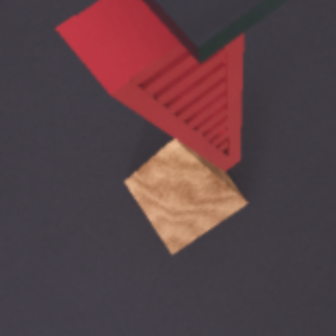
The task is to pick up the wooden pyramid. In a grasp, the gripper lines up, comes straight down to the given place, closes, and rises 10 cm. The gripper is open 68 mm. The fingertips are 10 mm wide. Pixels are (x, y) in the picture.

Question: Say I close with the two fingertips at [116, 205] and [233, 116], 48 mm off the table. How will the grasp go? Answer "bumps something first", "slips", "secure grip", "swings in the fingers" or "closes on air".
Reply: secure grip
